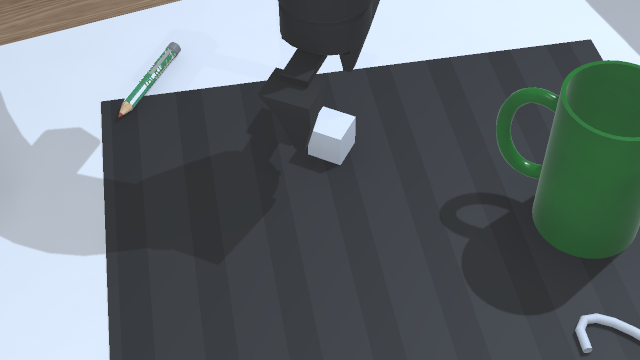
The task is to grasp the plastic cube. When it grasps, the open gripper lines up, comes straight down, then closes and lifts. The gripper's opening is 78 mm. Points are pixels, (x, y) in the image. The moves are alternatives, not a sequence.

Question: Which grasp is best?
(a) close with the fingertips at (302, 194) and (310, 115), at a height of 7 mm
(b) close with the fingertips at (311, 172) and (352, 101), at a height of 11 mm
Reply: (b)
